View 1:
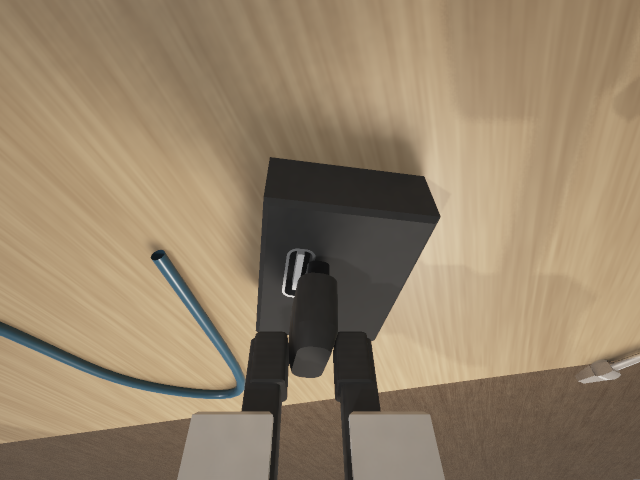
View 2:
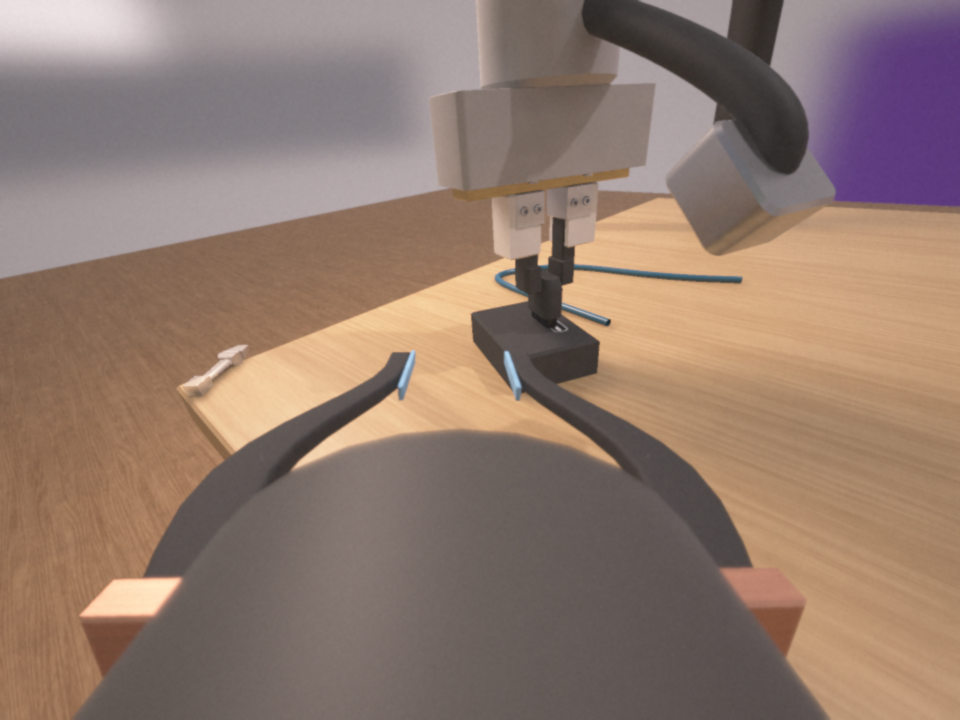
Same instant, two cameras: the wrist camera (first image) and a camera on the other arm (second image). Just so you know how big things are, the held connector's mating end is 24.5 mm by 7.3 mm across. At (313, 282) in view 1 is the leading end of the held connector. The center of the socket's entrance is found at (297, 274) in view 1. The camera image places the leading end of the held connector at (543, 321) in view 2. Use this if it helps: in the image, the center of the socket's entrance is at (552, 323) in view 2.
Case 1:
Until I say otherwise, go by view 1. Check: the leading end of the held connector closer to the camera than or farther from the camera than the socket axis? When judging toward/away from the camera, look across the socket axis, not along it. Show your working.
View 1: leading end at (313, 282), socket at (297, 274)
View 2: leading end at (543, 321), socket at (552, 323)
Let g be the gap along the axis, d the offset away from view 1's camera, and s the offset to the right in view 1
s ≈ 5.7 mm
In view 1 it looks 2.5 mm out along the axis: 0.77 g + 0.64 d - 0.02 s = 2.5
In view 2 it looks -5.3 mm across the axis (right is positive): -0.59 d - 0.81 s = -5.3
Solving: g = 2.4 mm, d = 1.2 mm
=> Farther

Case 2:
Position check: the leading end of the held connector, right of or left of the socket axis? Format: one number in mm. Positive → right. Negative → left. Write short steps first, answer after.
Leading end at (313, 282), socket at (297, 274)
Gap along the axis ≈ 2.4 mm
Pushed straight in, it lands at (313, 277)
Its miss has a component of 16.0 px right
Scale that way ≈ 2.81 px/mm
Offset = 16.0 / 2.81 = 5.7 mm
=> 5.7

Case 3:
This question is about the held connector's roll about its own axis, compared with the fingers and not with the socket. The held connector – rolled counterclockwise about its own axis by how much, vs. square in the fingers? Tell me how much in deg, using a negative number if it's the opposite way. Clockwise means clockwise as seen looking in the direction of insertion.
-9

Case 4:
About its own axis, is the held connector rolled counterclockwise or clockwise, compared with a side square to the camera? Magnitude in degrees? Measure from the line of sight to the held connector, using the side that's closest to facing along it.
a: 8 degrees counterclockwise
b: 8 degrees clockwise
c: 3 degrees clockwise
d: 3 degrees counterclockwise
b

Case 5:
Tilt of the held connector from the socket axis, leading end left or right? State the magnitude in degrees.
Right, 2 degrees

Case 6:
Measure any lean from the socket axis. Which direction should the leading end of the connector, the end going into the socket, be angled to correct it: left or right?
left
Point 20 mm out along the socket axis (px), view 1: (296, 324)
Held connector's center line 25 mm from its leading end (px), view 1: (310, 349)
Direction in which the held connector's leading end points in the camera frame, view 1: [0.04, -0.72, 0.69]
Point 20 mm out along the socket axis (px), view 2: (553, 293)
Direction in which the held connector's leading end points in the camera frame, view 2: [0.04, 0.89, 0.46]
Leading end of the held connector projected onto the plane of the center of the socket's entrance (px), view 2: (543, 324)
